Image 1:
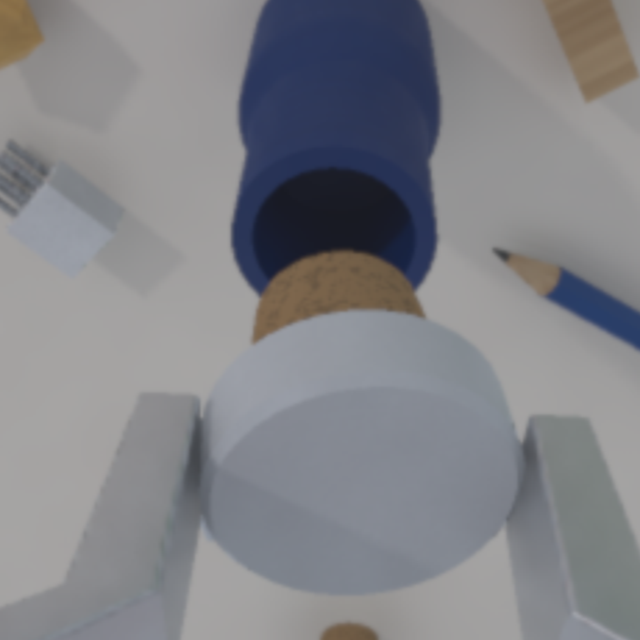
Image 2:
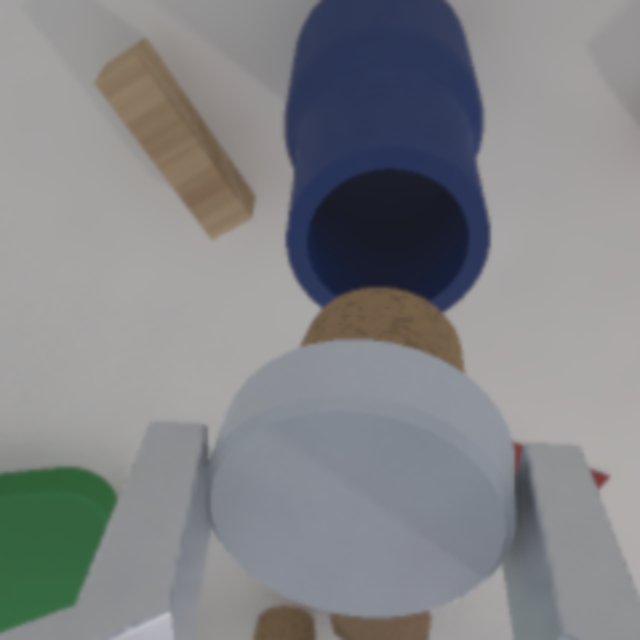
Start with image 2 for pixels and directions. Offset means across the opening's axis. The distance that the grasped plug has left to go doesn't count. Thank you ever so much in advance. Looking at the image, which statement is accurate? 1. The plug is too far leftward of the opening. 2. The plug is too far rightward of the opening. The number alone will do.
1
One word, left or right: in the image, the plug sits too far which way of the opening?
left
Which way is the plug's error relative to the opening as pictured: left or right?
Left
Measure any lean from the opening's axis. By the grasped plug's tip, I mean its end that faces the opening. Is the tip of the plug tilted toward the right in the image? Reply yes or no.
yes
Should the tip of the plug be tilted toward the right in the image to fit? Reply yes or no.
no
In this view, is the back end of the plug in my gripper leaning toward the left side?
Yes
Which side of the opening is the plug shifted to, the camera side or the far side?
The far side, 2.8 mm.
